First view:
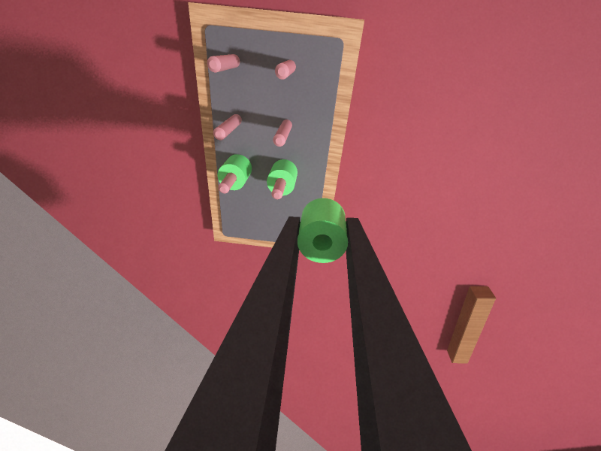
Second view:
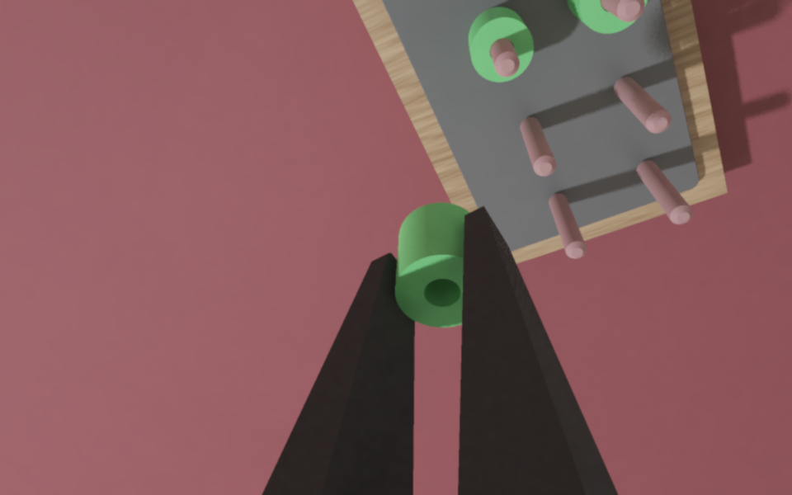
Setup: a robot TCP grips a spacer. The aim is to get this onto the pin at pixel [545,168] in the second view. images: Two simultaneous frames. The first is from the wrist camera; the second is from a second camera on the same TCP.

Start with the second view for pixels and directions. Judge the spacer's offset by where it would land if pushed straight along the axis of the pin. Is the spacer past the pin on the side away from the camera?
No
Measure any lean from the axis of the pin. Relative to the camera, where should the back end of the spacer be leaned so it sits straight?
Toward the camera
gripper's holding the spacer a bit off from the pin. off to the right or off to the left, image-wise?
to the left
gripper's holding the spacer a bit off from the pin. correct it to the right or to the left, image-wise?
to the right
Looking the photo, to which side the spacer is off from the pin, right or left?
Left
